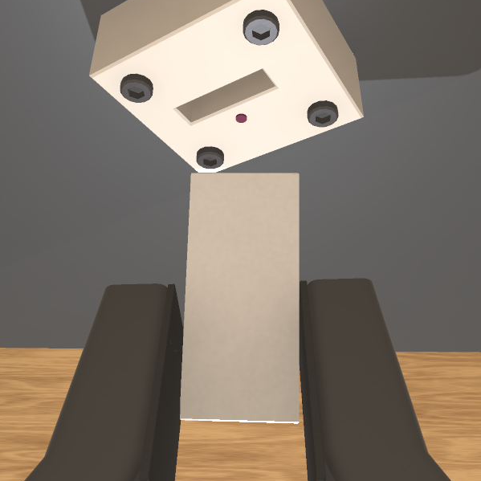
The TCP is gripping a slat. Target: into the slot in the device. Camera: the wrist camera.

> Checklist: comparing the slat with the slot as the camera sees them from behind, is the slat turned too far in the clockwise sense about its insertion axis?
Yes

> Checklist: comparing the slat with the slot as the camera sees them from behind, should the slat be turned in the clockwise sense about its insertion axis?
No

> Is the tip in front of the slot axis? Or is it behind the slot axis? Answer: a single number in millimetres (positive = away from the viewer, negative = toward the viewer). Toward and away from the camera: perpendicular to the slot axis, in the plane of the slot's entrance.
-1.9

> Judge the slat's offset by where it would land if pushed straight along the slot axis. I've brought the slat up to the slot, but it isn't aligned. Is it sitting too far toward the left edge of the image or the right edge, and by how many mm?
The right edge, 3.5 mm

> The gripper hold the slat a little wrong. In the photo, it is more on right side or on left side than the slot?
Right side

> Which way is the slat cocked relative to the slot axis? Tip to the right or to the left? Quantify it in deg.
1° right

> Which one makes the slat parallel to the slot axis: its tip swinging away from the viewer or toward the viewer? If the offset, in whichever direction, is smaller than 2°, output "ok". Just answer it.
Away

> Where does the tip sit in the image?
(245, 175)

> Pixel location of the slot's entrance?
(224, 98)

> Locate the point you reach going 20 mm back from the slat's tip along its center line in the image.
(242, 309)

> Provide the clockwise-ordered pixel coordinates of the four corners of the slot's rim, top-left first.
(175, 109), (262, 70), (275, 87), (190, 124)

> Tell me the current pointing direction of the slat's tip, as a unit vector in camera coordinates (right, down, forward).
[0.02, -0.97, 0.24]

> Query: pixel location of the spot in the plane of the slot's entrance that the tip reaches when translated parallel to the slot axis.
(245, 90)
